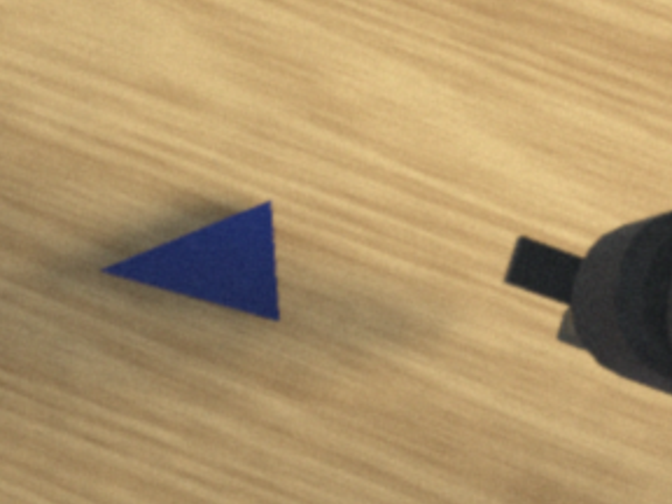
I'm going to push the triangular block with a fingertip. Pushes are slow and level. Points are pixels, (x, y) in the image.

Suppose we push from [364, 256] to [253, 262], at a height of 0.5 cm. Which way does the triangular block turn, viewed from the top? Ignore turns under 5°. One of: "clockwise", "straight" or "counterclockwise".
straight
